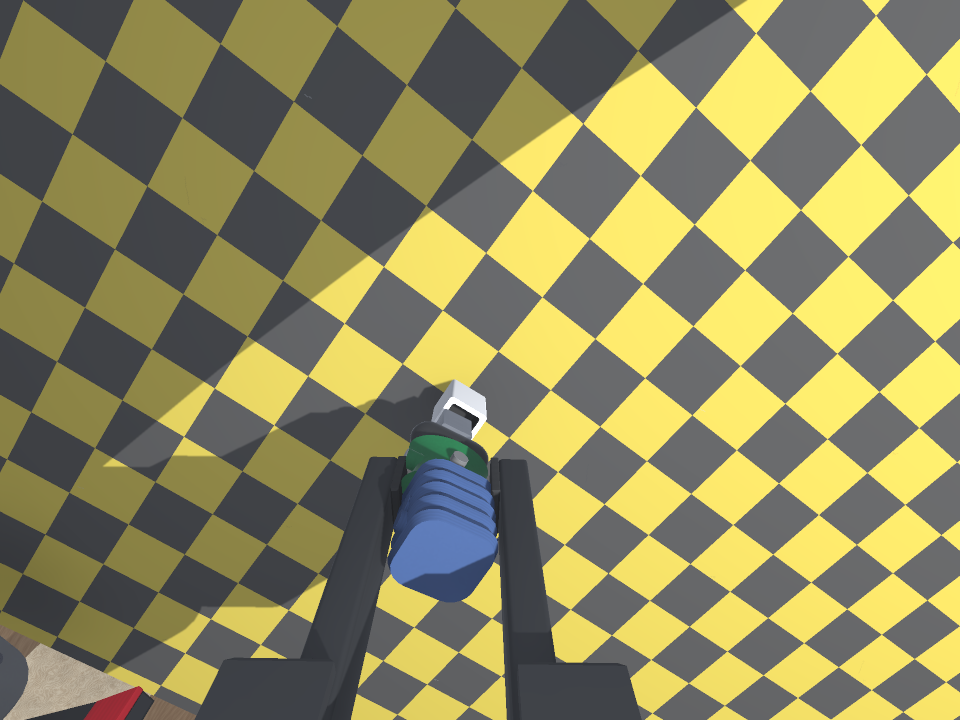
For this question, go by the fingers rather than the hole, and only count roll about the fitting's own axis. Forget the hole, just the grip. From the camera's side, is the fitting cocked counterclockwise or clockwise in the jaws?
clockwise
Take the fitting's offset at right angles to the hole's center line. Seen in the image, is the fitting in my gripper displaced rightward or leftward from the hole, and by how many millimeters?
Leftward, 2 mm
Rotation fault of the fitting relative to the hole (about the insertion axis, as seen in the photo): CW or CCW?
CCW
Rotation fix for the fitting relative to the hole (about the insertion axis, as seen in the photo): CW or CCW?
CW
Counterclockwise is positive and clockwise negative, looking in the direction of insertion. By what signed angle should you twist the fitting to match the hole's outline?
-3.4°
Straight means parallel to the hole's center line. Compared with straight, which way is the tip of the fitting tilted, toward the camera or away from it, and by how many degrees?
Toward the camera, 1.9°
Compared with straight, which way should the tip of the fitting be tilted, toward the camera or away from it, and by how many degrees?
Away from the camera, 1.9°
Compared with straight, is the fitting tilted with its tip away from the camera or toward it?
It's tilted with its tip toward the camera.
